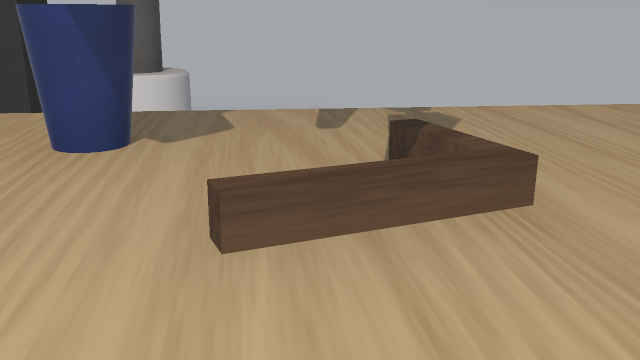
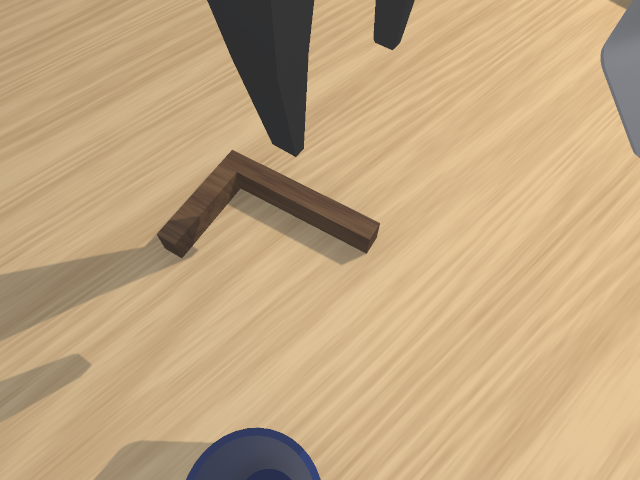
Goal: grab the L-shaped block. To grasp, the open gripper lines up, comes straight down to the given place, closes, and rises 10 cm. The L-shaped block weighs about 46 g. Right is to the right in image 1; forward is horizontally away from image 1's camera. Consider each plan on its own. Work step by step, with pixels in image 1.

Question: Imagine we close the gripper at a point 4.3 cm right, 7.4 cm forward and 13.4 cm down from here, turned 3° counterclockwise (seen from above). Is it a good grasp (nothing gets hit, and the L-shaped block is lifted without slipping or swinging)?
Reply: Open fingertips: (359, 153) and (455, 198)
Their height above the table: 0.3 cm
Way in: a finger hits the L-shaped block at (469, 154).
Answer: No.

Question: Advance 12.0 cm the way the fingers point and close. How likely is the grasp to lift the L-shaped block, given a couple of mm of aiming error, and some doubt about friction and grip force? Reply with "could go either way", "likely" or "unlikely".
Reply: Open fingertips: (275, 159) and (359, 229)
Their height above the table: 1.7 cm
Way in: clear.
The fingers overlap it by 0.5 cm from their tips.
Width at the pads: 1.7 cm
Once gripped, the pads press on it head-on.
Weight: about 46 g
Center of mass: (409, 176), 5.6 cm horizontally from the middle of where it's gripped
The pads can hold that.
Answer: likely

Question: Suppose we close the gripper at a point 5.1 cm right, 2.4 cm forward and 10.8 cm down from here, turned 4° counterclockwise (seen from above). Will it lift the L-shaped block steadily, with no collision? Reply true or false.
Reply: Open fingertips: (382, 122) and (519, 167)
Their height above the table: 2.9 cm
Way in: clear.
Between the pads: nothing. They close 0.8 cm short of it.
Answer: false

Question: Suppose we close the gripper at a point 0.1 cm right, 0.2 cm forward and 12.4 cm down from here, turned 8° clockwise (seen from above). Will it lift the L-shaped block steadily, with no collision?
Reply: Open fingertips: (293, 165) and (343, 240)
Their height above the table: 1.3 cm
Way in: clear.
The fingers overlap it by 0.8 cm from their tips.
Width at the pads: 1.9 cm
Once gripped, the pads press on it head-on.
Weight: about 46 g
Center of mass: (409, 176), 5.4 cm horizontally from the middle of where it's gripped
The pads can hold that.
Answer: Yes
